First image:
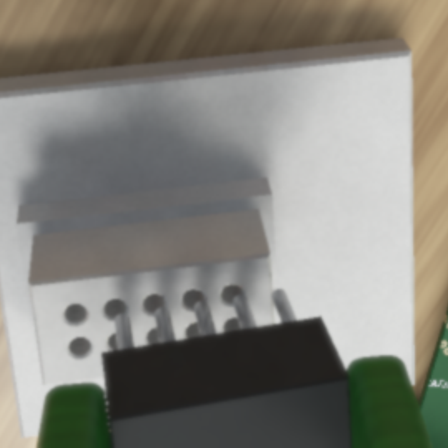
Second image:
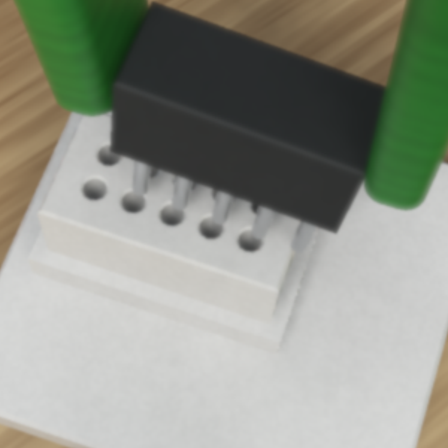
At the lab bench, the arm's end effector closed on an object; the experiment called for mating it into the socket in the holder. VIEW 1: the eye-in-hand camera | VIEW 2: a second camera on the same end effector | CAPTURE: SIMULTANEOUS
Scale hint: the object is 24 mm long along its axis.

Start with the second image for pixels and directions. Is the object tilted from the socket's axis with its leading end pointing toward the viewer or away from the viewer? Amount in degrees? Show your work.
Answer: If it were straight, the object would be seen about 26° from end-on
It's seen about 29° from end-on
Its tail end leans 29 - 26 = 3° away from the viewer, so its leading end points toward the viewer
=> toward, 3°
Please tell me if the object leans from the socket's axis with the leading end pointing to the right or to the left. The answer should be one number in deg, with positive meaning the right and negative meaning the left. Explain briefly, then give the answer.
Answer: Leading end at x=226, y=199
20 mm back along its center line: x=251, y=108
If it were straight, that would be at x=235, y=113
The difference has a component of 15.5 px to the right
At about 9.64 px/mm, that's 15.5 / 9.64 = 1.6 mm
Its tail end leans asin(1.6 / 20) = 5° that way, so its leading end points to the left
=> -5
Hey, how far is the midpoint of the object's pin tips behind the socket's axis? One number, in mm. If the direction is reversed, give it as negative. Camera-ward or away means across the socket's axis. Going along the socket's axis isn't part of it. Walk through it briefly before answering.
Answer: The second image: leading end at x=226, y=199, socket at x=179, y=196
The first image: leading end at x=202, y=325, socket at x=156, y=321
Let g be the gap along the axis, d the offset away from the second image's camera, and s the offset to the right in the second image
s ≈ 5.8 mm
In the second image it looks -0.3 mm out along the axis: 0.45 g + 0.89 d - 0.04 s = -0.3
In the first image it looks 1.1 mm out along the axis: 0.57 g - 0.78 d - 0.24 s = 1.1
Solving: g = 2.5 mm, d = -1.4 mm
=> -1.4
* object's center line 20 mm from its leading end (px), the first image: x=228, y=419
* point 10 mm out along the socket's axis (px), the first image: x=159, y=369
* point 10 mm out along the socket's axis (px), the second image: x=179, y=157
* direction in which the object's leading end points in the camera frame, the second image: [-0.15, 0.38, 0.91]
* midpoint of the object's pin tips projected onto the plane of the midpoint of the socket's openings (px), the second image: x=225, y=209
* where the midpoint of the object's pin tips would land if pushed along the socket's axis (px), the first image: x=201, y=313
